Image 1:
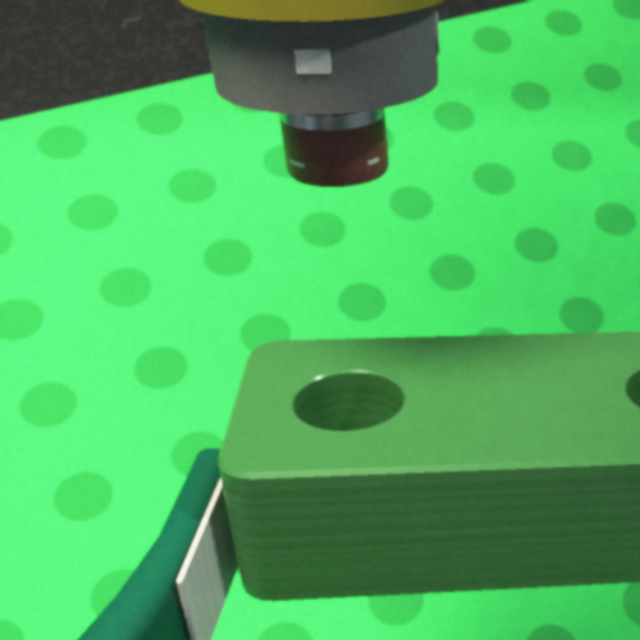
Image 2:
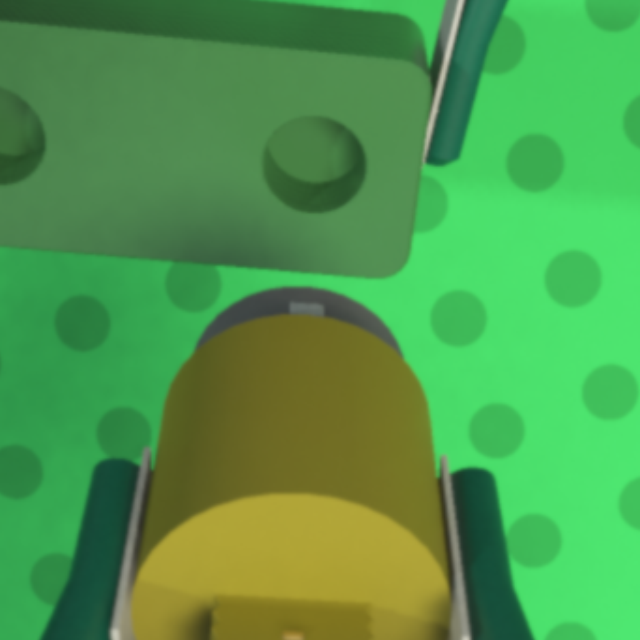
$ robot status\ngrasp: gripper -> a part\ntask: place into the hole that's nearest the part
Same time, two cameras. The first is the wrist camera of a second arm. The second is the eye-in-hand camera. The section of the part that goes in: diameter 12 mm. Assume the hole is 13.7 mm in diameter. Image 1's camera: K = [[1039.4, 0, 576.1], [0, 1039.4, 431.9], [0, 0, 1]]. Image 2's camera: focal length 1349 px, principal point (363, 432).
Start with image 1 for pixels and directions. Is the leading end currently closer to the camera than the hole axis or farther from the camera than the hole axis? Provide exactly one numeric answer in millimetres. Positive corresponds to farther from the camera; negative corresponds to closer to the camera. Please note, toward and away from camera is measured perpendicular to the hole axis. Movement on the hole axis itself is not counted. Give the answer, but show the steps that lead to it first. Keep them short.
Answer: Image 1: leading end at (338, 170), hole at (349, 399)
Image 2: leading end at (299, 333), hole at (314, 166)
Let g be the gap along the axis, d the offset away from image 1's camera, and s the offset to the right in image 1
s ≈ 1.5 mm
In image 1 it looks 27.3 mm out along the axis: 0.85 g + 0.53 d = 27.3
In image 2 it looks 19.7 mm out along the axis: 0.4 g + 0.91 d + 0.07 s = 19.7
Solving: g = 25.7 mm, d = 10.2 mm
So: 10.2
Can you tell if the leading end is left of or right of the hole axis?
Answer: Right
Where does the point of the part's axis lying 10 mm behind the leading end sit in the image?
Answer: (329, 85)
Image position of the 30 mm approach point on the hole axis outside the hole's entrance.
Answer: (325, 167)
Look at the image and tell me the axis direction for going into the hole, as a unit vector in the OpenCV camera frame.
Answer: [-0.04, 0.82, 0.56]
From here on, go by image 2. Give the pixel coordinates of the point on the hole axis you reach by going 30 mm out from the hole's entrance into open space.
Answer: (308, 274)
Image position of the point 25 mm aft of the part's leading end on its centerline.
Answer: (296, 456)
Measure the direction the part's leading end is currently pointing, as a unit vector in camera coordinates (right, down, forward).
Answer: [-0.02, -0.58, 0.81]
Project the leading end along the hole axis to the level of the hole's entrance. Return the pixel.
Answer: (305, 236)
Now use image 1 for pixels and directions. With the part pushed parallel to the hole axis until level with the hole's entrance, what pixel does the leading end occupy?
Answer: (356, 357)
